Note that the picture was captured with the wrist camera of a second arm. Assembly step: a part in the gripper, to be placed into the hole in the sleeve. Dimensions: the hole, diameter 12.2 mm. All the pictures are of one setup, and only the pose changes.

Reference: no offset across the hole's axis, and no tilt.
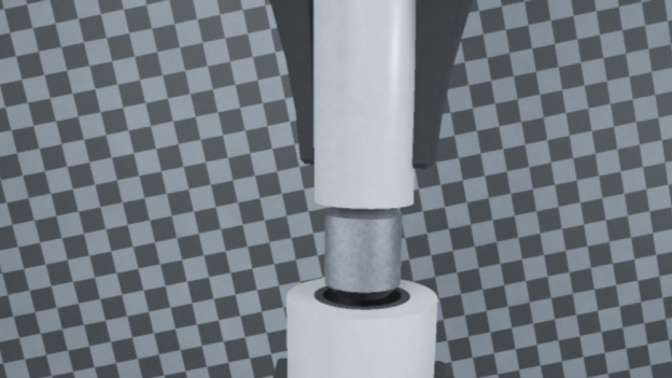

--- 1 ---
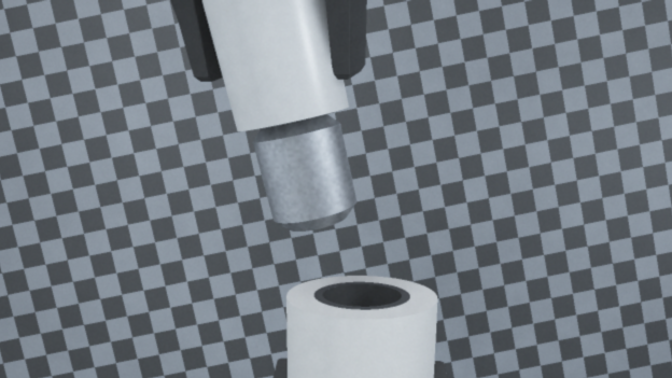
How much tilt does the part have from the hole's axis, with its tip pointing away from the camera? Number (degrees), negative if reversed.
4
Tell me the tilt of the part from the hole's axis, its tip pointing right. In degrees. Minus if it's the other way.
13

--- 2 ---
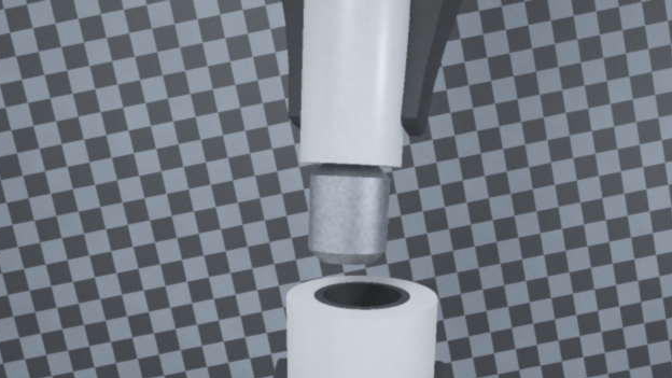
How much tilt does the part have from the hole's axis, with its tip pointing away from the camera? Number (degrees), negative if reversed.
-5
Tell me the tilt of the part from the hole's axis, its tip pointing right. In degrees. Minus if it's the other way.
-2

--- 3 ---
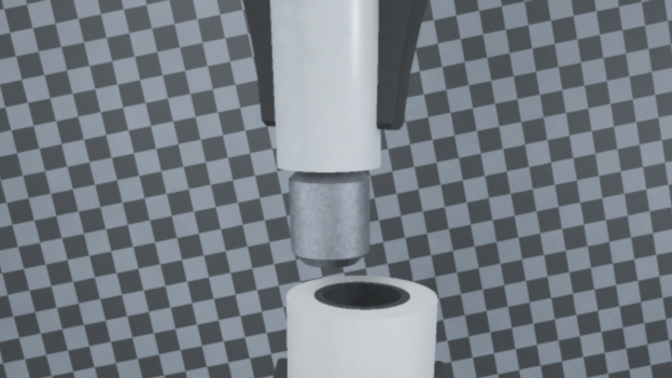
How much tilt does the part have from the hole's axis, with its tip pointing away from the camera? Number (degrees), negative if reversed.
2
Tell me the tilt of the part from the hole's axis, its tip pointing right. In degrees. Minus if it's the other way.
1

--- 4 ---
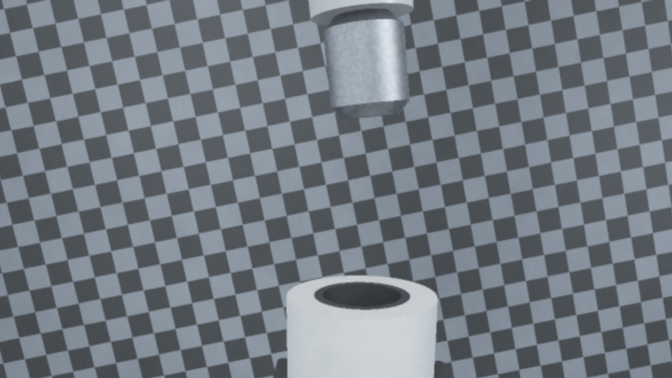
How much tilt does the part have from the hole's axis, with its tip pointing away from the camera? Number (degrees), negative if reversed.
0
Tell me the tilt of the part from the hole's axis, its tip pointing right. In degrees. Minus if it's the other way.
7

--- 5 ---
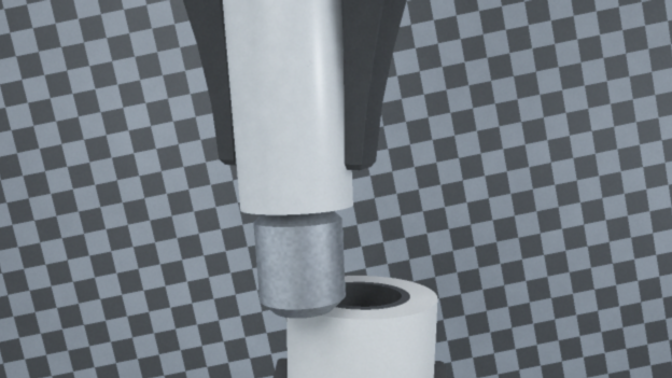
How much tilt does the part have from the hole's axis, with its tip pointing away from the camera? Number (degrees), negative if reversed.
-1
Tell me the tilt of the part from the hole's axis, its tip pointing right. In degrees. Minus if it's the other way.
3

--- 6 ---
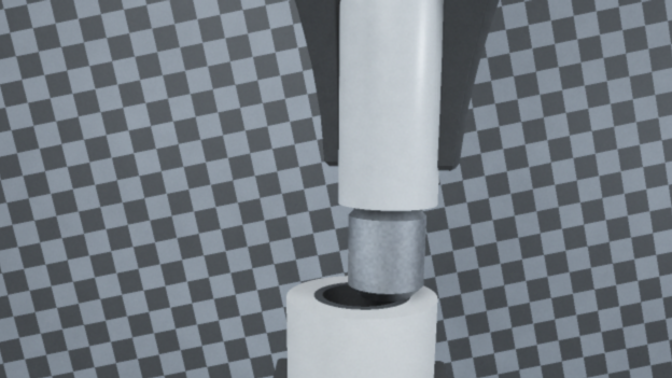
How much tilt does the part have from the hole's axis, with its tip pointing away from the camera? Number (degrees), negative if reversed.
0
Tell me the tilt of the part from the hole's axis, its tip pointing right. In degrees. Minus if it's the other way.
0

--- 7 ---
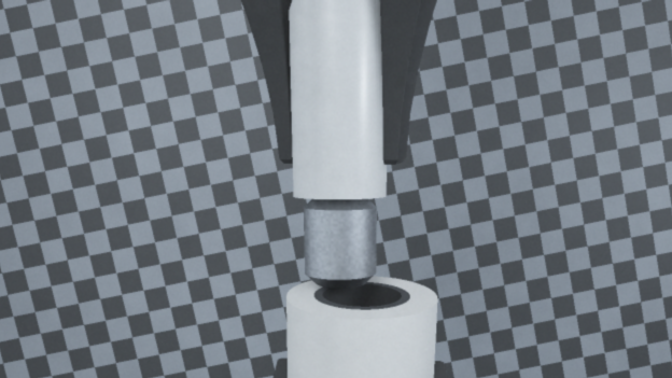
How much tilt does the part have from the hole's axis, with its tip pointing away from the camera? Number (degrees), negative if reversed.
-3
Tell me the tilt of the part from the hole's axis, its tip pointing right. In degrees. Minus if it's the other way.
1
